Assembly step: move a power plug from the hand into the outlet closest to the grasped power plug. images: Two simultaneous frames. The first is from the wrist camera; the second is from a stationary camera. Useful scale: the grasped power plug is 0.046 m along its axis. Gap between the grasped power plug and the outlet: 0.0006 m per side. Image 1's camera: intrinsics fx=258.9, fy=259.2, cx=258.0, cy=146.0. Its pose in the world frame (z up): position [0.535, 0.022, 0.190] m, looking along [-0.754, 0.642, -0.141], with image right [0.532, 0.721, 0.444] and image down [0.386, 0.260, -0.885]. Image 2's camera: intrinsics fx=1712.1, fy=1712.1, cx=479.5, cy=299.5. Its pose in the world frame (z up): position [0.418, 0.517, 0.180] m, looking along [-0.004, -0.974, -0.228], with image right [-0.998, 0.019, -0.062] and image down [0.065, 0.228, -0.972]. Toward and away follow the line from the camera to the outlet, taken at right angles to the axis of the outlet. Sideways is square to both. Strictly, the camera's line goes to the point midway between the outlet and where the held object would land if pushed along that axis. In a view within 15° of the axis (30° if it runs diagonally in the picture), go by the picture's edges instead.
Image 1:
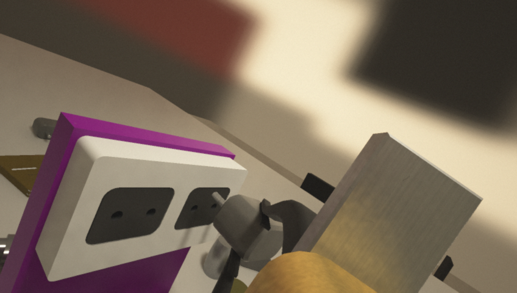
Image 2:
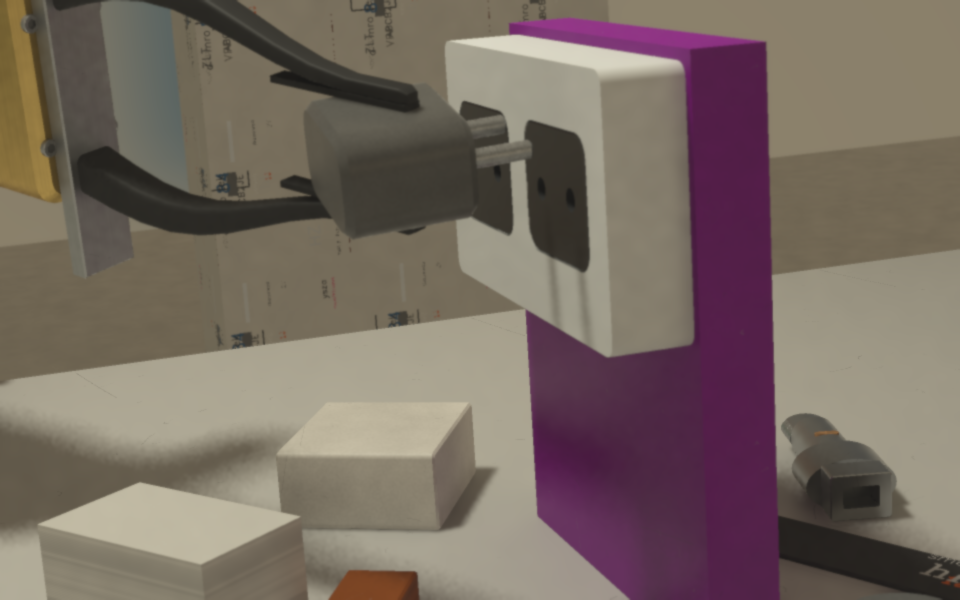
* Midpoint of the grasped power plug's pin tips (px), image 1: [222, 196]
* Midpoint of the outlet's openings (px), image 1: [204, 207]
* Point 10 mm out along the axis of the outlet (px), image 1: [213, 216]
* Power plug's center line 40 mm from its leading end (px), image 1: [263, 238]
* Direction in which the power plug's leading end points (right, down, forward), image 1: [-0.67, -0.50, 0.54]
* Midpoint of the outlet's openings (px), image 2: [555, 194]
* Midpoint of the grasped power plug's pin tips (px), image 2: [517, 136]
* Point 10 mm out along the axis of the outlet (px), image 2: [515, 199]
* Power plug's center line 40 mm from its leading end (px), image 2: [349, 165]
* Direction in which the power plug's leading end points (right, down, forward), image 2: [0.95, -0.19, 0.25]
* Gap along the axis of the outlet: 8.9 mm
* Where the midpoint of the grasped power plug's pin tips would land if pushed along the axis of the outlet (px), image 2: [553, 132]
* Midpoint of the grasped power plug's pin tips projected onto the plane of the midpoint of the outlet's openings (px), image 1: [213, 189]
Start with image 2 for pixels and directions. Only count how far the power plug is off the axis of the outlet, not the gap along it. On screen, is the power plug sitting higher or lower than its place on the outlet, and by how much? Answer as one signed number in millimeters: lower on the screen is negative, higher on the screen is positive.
+14.4 mm
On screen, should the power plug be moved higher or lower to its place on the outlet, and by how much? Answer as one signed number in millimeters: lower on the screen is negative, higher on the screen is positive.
-14.4 mm
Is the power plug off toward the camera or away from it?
toward
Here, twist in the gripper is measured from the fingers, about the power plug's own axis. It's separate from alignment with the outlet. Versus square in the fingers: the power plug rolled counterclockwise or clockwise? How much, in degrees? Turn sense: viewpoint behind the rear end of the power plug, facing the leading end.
0°
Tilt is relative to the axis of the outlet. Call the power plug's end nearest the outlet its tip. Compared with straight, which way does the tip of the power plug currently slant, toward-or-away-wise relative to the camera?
Toward the camera
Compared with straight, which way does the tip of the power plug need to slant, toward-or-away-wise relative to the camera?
Away from the camera
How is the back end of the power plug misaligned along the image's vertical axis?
Tilted down
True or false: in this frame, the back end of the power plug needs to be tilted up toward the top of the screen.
True
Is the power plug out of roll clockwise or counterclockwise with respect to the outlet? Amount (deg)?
Clockwise, 11°
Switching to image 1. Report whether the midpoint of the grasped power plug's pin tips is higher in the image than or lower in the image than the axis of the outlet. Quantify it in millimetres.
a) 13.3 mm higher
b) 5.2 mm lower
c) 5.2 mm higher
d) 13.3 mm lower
a
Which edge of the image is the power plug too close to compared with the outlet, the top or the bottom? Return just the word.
top
